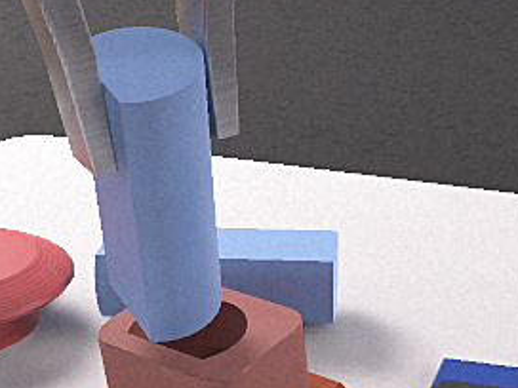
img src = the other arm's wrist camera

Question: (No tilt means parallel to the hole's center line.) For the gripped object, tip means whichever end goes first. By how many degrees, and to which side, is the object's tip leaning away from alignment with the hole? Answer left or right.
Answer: 2 degrees, left

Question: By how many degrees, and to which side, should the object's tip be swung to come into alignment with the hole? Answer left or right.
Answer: 2 degrees, right

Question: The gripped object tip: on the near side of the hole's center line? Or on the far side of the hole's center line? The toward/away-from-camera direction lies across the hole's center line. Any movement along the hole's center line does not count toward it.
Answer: far side

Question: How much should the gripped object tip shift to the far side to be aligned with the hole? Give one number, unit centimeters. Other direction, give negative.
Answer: -0.26

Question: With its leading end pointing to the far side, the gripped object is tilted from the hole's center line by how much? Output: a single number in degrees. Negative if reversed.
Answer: 12

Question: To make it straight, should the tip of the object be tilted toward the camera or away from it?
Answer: The tip should be tilted 12° toward the camera.

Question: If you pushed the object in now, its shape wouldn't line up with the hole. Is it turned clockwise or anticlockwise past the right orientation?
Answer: It's turned clockwise past it.

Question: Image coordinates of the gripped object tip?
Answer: (161, 299)

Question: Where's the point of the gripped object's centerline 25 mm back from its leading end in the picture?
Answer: (150, 211)

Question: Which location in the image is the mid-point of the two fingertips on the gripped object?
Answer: (156, 144)

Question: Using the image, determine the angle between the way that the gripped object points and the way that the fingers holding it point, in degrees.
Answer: 13

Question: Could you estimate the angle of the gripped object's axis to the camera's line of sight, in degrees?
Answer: 48

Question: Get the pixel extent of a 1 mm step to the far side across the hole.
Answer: 2.3

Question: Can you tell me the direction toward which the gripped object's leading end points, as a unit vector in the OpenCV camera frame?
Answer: [0.01, 0.74, 0.67]

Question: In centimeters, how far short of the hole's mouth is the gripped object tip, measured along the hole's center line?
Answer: 0.72 cm

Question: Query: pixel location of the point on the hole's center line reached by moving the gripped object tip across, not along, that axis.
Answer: (182, 301)
